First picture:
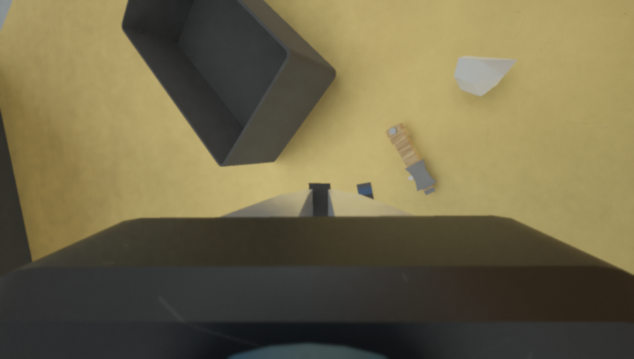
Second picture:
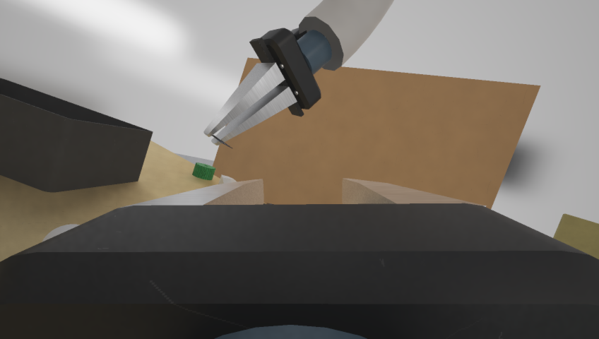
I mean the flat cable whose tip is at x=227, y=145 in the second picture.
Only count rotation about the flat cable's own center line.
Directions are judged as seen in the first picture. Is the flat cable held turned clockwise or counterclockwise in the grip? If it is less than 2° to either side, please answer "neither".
clockwise
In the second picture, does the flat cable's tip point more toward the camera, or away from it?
toward
